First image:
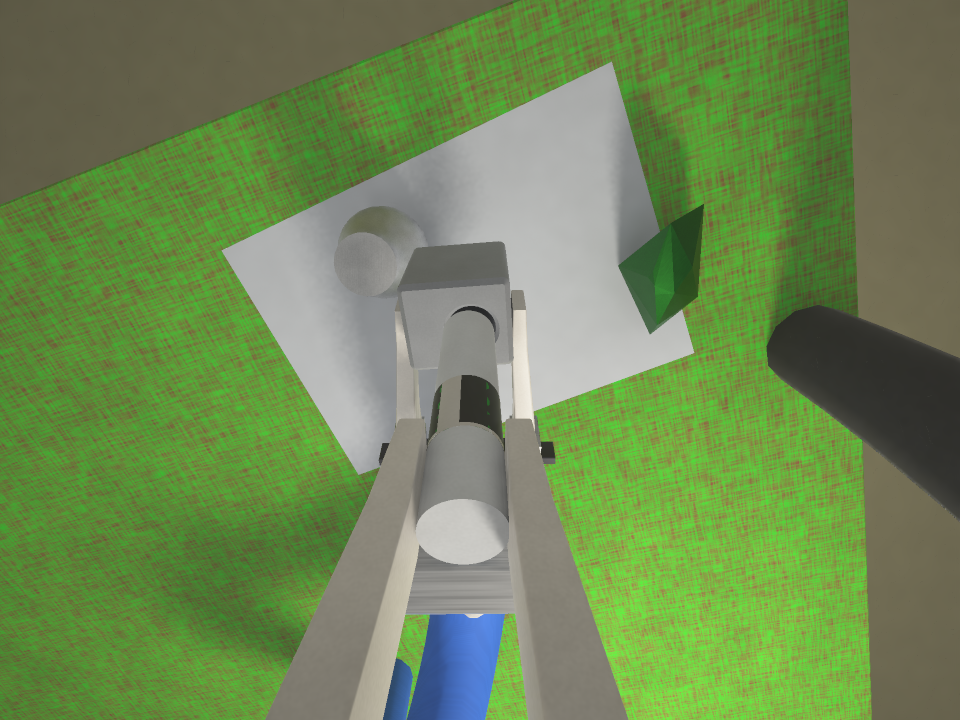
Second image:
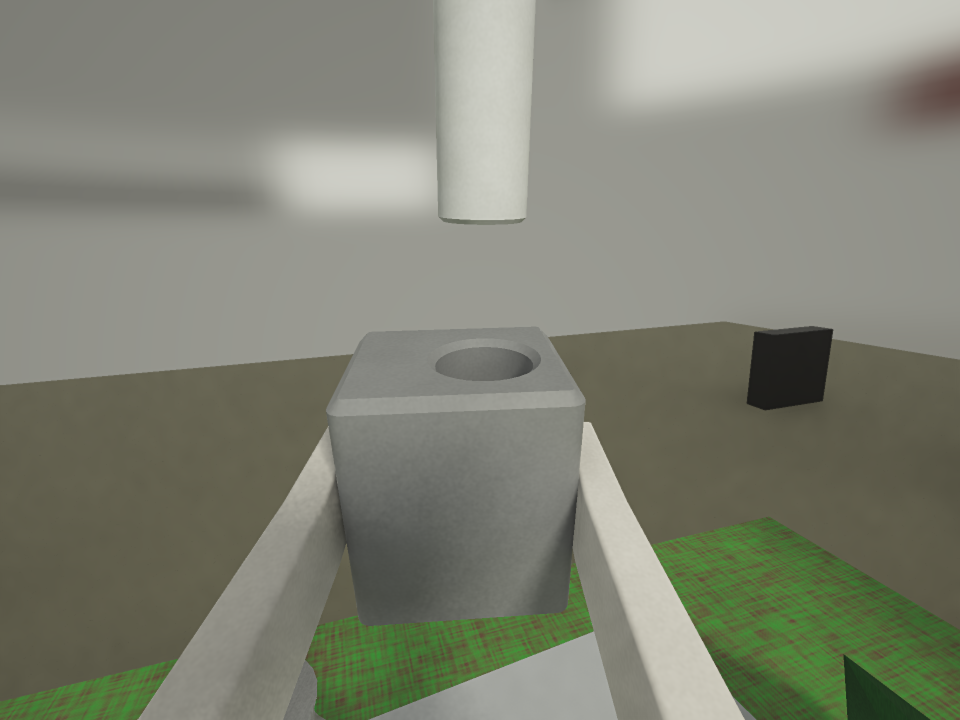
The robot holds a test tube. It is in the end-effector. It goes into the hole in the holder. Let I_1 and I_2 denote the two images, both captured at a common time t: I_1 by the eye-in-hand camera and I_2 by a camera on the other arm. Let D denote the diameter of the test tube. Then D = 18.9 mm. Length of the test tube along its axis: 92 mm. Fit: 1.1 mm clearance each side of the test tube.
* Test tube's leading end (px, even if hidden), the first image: x=468, y=333
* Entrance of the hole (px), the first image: x=471, y=329
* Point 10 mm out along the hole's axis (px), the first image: x=471, y=340
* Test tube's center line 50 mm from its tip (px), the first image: x=466, y=412
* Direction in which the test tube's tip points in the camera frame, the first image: [-0.01, -0.50, 0.87]
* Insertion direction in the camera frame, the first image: [0.01, -0.51, 0.86]
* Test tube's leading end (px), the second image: x=482, y=221
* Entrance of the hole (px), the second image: x=484, y=357
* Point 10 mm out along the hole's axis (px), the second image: x=483, y=312
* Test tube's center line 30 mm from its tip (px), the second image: x=483, y=58
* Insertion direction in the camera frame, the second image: [0.01, 0.92, 0.39]
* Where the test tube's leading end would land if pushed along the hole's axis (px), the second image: x=483, y=338
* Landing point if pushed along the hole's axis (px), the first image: x=470, y=304
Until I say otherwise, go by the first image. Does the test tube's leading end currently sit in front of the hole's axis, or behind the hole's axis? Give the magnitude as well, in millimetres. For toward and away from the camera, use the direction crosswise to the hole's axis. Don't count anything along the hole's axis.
In front, 12 mm
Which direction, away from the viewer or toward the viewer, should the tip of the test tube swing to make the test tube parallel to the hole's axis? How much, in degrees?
Toward, 1 deg
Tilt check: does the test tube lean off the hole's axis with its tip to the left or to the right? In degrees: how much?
Left, 1 deg
